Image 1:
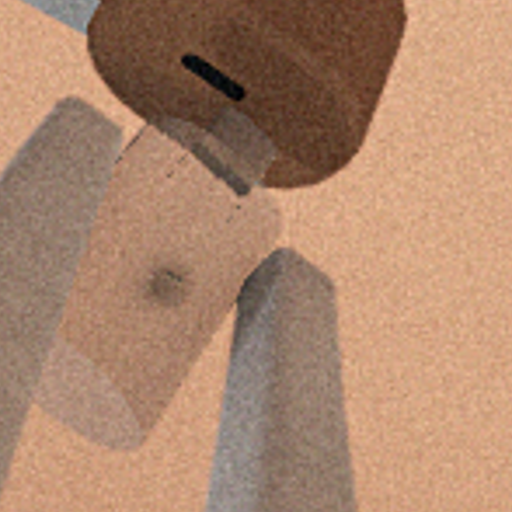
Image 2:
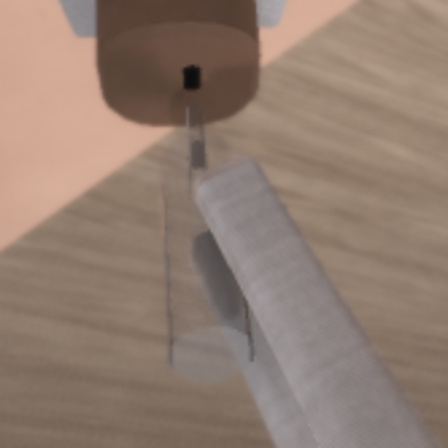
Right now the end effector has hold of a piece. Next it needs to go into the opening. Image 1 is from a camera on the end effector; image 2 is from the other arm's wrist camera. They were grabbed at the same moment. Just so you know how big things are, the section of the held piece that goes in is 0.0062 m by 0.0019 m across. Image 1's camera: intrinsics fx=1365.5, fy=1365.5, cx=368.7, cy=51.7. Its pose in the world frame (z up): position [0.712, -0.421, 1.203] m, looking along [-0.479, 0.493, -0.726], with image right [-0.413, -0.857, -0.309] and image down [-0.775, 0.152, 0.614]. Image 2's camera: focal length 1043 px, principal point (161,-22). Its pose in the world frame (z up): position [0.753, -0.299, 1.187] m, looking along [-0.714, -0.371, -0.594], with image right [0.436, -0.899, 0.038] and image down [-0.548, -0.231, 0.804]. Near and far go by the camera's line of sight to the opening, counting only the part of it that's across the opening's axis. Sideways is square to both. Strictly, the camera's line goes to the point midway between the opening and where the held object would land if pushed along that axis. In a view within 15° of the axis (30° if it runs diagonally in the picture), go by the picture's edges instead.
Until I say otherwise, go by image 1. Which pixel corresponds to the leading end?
(250,130)

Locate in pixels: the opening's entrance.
(213,77)

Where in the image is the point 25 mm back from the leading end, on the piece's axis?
(96,334)

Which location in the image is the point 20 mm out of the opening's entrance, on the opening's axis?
(123,251)

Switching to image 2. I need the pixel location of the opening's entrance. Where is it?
(192,78)

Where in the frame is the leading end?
(194,116)

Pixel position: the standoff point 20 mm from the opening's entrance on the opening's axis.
(202,241)

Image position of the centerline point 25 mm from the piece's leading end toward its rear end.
(208,312)

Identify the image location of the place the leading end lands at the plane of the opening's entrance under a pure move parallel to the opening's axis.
(192,96)

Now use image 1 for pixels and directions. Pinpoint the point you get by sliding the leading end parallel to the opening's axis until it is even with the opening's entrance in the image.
(260,109)

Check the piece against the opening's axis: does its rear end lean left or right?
Left

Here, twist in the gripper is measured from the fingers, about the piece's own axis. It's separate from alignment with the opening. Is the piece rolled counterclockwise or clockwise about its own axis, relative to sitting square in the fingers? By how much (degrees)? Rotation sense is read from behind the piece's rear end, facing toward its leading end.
0 deg

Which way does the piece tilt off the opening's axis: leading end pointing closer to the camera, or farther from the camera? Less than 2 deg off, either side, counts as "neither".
Farther

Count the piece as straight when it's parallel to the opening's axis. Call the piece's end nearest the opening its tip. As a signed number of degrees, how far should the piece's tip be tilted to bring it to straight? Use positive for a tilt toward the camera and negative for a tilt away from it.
+3°

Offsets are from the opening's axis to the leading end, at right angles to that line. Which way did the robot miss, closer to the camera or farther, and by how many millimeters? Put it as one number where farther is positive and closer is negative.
+1.1 mm

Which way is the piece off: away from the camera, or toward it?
away

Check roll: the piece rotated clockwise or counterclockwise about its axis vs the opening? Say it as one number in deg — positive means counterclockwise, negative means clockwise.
-3

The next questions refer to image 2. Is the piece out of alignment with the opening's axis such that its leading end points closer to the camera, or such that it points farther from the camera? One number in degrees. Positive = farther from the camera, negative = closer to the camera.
+9

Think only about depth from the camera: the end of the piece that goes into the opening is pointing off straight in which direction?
Away from the camera

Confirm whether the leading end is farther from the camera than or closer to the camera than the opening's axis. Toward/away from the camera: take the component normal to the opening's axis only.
Farther

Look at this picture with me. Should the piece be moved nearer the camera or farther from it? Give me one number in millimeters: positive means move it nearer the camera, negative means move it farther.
+5.0 mm
